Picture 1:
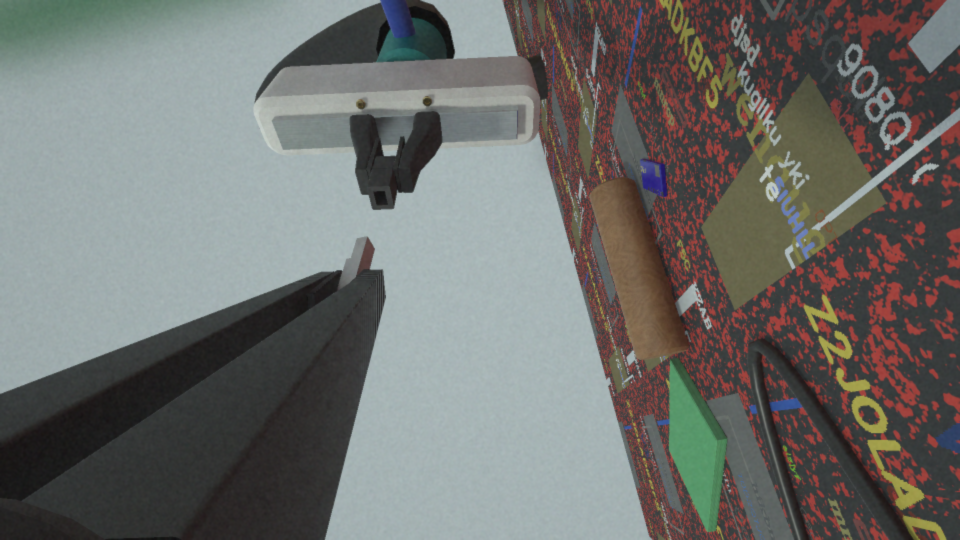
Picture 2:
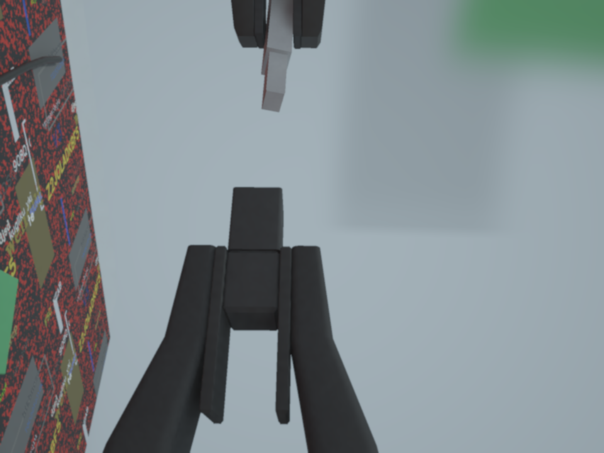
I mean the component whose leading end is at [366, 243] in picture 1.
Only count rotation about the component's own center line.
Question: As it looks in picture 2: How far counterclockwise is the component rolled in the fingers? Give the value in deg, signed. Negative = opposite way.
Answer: -13
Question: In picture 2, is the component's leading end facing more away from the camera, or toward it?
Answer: Toward
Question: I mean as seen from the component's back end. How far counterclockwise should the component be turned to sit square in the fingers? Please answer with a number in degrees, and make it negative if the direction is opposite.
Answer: -13
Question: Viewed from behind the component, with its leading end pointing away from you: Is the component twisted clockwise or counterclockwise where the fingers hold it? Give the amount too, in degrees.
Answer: 13° counterclockwise
